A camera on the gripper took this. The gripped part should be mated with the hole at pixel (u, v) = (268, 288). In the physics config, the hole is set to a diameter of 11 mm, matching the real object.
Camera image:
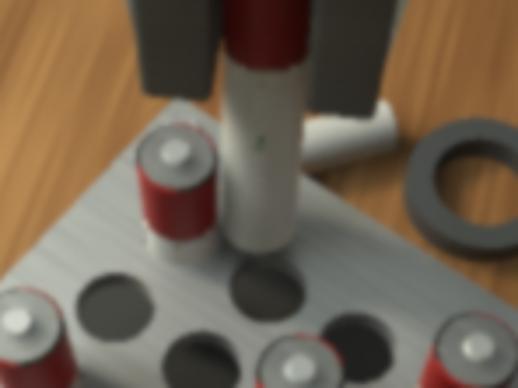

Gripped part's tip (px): [258, 226]
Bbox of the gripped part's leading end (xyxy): [223, 199, 294, 253]
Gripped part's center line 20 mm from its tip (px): [263, 119]
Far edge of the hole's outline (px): [270, 254]
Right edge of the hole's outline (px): [307, 291]
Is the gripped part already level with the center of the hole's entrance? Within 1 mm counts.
Yes
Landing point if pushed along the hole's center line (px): [258, 229]
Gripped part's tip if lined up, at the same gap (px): [268, 285]
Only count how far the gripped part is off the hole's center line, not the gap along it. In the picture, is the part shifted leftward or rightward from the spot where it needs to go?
It's shifted leftward.
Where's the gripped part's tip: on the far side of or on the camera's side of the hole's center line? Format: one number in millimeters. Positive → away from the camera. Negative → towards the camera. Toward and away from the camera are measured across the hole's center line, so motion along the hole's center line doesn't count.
10
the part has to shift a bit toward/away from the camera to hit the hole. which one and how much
toward, 10 mm
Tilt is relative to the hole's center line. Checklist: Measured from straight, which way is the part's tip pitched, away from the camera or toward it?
The tip is pitched 8° toward the camera.
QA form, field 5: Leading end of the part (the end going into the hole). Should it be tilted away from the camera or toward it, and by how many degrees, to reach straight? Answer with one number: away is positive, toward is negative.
8°
